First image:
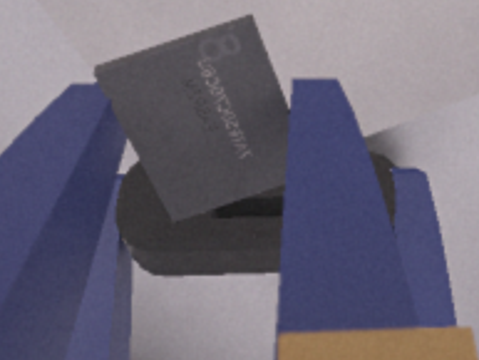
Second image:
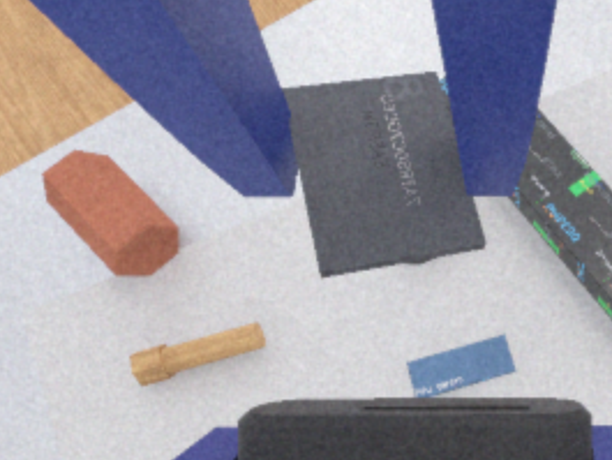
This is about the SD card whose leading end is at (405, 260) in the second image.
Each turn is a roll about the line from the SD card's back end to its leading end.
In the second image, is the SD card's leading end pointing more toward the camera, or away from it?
toward

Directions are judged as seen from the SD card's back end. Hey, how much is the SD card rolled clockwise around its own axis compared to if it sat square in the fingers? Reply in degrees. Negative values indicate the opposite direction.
-9

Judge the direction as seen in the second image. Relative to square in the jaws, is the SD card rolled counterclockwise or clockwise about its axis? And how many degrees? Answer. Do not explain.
clockwise, 9°

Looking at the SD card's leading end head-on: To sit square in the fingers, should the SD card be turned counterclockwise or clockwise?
counterclockwise

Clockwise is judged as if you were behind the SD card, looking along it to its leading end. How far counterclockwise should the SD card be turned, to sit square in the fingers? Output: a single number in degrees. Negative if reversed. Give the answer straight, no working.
-9
